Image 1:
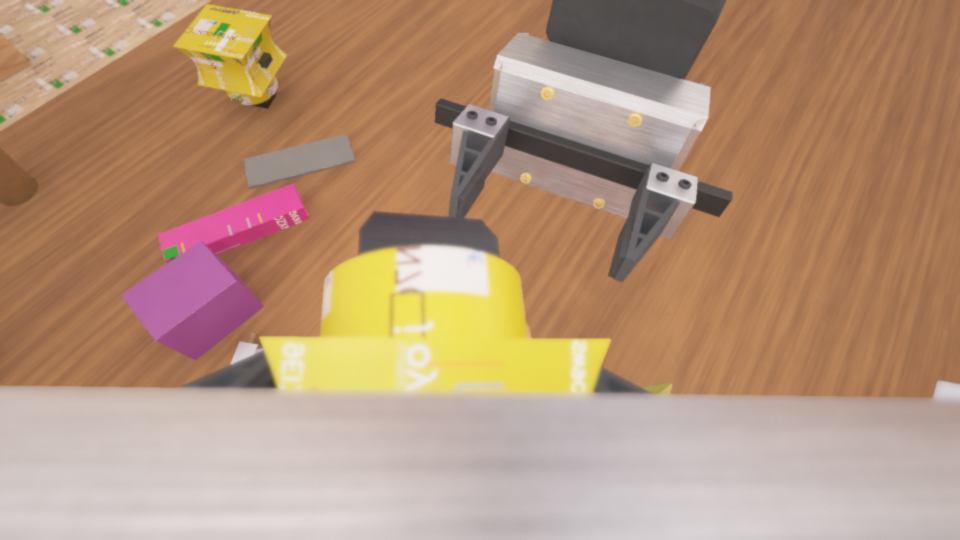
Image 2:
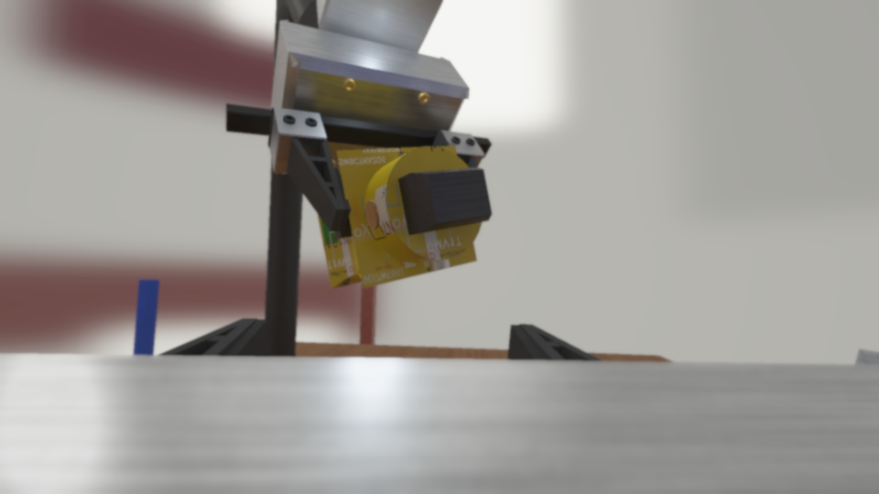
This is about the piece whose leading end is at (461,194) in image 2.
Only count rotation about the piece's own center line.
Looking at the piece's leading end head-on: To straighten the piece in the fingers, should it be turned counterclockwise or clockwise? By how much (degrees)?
clockwise, 9°
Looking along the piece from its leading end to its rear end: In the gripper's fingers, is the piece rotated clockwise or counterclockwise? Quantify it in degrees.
counterclockwise, 9°
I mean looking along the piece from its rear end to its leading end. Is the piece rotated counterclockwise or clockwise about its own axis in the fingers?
clockwise
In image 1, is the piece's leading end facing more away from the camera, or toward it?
away
